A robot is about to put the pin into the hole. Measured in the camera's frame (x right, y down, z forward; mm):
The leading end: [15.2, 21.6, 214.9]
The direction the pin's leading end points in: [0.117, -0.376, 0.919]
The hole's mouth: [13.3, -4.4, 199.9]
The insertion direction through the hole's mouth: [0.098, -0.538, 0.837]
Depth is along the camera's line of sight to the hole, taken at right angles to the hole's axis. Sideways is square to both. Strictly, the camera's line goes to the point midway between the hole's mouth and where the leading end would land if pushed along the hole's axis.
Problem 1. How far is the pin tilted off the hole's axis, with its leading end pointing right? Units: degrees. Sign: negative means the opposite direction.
1
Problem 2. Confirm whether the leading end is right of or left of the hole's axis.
right
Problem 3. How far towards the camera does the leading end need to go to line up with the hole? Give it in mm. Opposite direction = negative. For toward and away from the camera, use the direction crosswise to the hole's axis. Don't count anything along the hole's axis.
29.9
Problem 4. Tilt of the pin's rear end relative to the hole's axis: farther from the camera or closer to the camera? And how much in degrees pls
closer, 10 degrees
